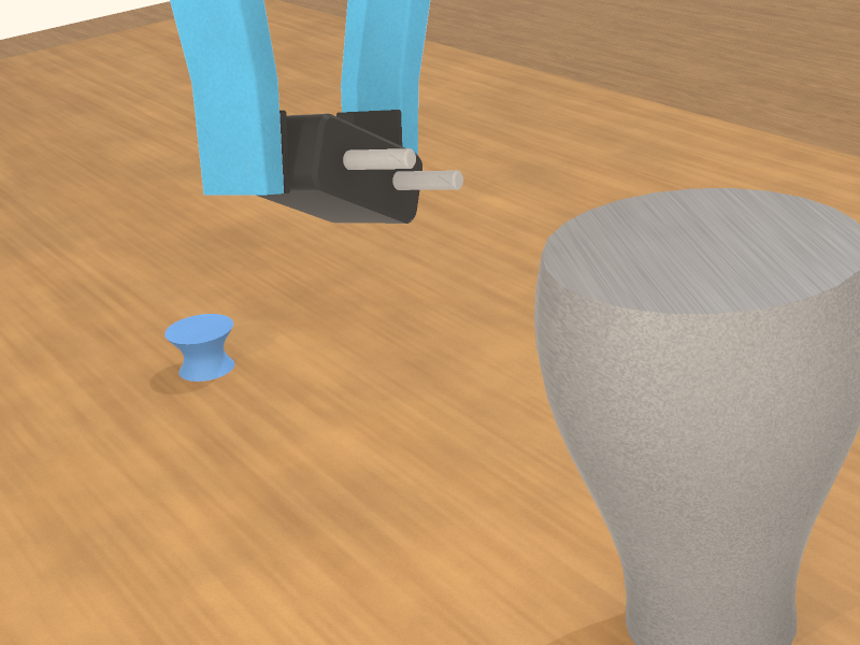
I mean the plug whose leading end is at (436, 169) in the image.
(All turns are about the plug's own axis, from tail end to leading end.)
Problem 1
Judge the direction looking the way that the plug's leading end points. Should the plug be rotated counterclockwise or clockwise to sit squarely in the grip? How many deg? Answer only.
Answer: 17 degrees clockwise

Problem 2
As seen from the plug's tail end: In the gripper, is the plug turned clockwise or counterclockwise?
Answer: counterclockwise

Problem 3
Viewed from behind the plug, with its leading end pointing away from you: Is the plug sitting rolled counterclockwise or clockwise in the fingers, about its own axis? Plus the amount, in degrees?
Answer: 17 degrees counterclockwise
